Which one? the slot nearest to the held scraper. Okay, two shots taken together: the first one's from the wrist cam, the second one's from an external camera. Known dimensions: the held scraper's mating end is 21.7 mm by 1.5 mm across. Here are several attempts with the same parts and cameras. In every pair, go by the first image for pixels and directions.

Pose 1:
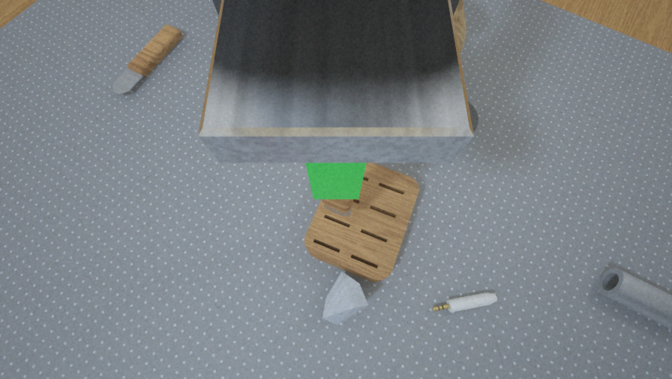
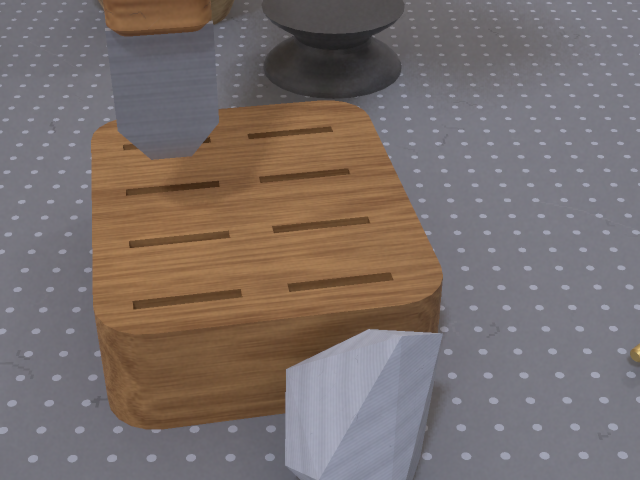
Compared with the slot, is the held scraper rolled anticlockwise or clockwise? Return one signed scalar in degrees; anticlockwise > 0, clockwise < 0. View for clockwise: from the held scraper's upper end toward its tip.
0

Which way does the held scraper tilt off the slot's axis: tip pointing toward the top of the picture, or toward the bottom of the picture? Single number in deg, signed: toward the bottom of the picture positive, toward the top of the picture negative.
0
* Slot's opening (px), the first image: (337, 221)
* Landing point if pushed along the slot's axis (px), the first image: (337, 220)

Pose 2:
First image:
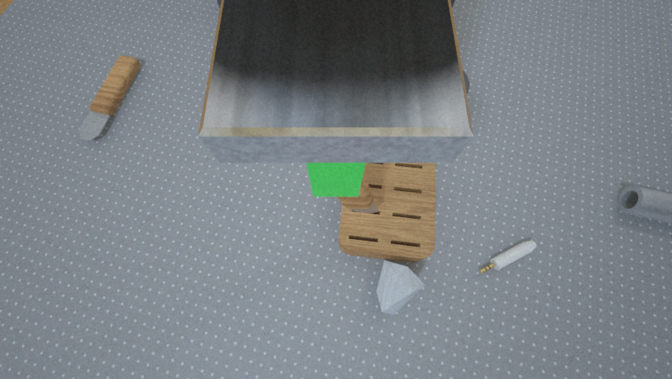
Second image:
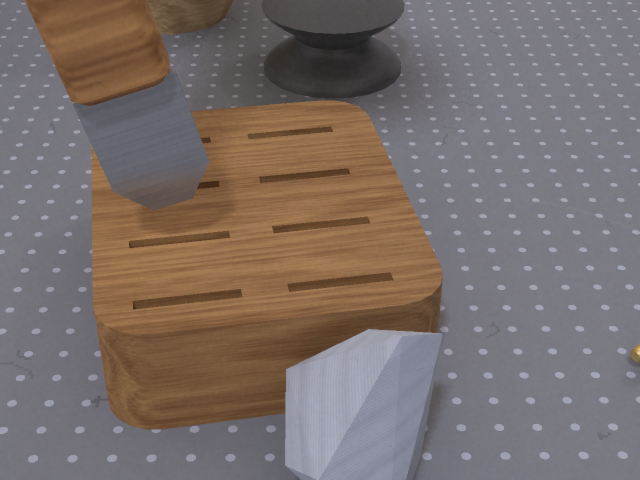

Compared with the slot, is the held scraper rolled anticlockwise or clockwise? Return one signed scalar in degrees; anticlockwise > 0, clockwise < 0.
0
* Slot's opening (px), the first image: (365, 211)
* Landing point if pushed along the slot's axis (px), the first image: (364, 216)
